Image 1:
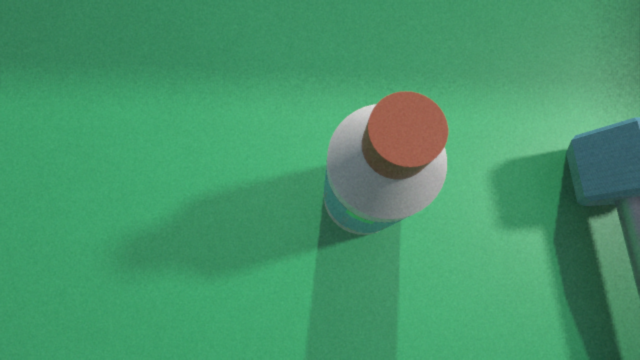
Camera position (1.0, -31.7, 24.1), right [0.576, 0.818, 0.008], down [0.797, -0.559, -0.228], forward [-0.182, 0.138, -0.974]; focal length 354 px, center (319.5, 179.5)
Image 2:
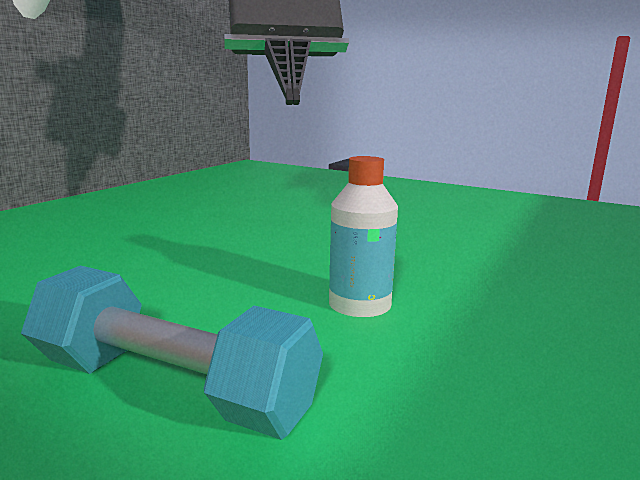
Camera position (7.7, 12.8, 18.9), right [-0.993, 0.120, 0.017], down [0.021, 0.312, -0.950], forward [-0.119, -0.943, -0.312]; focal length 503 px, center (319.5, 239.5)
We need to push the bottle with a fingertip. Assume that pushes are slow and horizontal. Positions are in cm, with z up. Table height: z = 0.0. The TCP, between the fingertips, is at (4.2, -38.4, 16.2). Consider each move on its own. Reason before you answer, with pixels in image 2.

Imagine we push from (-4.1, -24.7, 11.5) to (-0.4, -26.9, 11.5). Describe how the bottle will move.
Center of mass: (362, 245)
Path: (412, 176) to (358, 171)
The push is 11.5 cm up, and the edge of the base is 2.7 cm past the center of mass.
Tipping takes table friction over about 0.2, and most tables have more.
Answer: It starts to tip over.

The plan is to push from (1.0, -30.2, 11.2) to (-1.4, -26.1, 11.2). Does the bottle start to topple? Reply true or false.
Center of mass: (362, 245)
Path: (336, 168) to (373, 177)
The push is 11.2 cm up, and the edge of the base is 2.7 cm past the center of mass.
Tipping takes table friction over about 0.2, and most tables have more.
Answer: true

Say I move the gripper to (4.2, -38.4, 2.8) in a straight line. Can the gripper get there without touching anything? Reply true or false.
Path of the gripper's tip: (293, 102) to (292, 232)
Height above the table: 16.2 cm to 2.8 cm
Nothing is in the way.
Answer: true

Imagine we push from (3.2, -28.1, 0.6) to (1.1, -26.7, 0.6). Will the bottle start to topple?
Center of mass: (362, 245)
Path: (311, 290) to (337, 296)
The push is 0.6 cm up, and the edge of the base is 2.7 cm past the center of mass.
Tipping takes table friction over about 4.5, and most tables have less.
Answer: No

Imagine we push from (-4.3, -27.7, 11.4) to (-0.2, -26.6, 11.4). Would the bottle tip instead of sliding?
Center of mass: (362, 245)
Path: (403, 170) to (357, 173)
The push is 11.4 cm up, and the edge of the base is 2.7 cm past the center of mass.
Tipping takes table friction over about 0.2, and most tables have more.
Answer: Yes.

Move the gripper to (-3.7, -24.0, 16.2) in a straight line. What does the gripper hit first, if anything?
Path of the gripper's tip: (293, 102) to (413, 114)
Height above the table: 16.2 cm to 16.2 cm
Nothing is in the way.
Answer: Nothing
